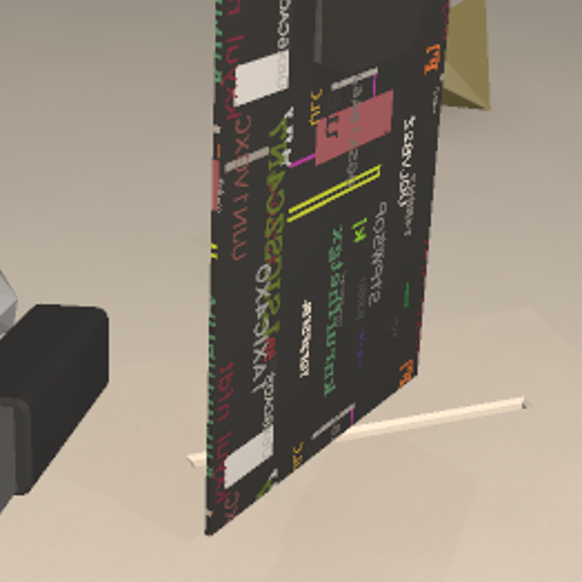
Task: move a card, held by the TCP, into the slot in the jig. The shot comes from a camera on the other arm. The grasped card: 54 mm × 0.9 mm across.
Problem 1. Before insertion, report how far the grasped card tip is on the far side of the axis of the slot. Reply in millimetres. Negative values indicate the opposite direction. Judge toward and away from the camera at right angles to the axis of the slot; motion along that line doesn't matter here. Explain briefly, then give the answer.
Tip at [323, 446], slot at [369, 429]
Gap along the axis ≈ 2.3 mm
Pushed straight in, it lands at [322, 460]
Its miss has a component of 33.6 px towards the camera
Scale that way ≈ 3.63 px/mm
Offset = 33.6 / 3.63 = 9.3 mm
Final answer: -9.3

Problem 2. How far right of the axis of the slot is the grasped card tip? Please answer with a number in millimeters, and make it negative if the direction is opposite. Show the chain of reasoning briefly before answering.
Tip at [323, 446], slot at [369, 429]
Gap along the axis ≈ 2.3 mm
Pushed straight in, it lands at [322, 460]
Its miss has a component of 45.0 px left
Scale that way ≈ 6.68 px/mm
Offset = 45.0 / 6.68 = 6.7 mm
Final answer: -6.7

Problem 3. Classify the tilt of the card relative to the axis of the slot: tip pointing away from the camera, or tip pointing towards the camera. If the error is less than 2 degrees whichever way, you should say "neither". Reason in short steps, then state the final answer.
If it were straight, the card would be seen about 57° from end-on
It's seen about 58° from end-on
Its top leans 58 - 57 = 1° away from the camera, so its tip points towards the camera
Final answer: neither

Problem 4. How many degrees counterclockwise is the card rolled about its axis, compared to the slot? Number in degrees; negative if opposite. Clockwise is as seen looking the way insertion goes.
35

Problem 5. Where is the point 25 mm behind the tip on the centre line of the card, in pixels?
[332, 292]

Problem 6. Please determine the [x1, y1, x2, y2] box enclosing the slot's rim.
[195, 399, 526, 463]

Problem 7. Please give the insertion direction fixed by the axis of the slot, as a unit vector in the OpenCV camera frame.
[-0.09, 0.92, 0.39]

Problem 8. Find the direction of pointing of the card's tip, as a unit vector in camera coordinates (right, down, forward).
[-0.09, 0.92, 0.38]

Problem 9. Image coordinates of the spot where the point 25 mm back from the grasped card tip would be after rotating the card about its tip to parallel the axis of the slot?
[333, 293]

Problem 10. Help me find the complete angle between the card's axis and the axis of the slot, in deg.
1
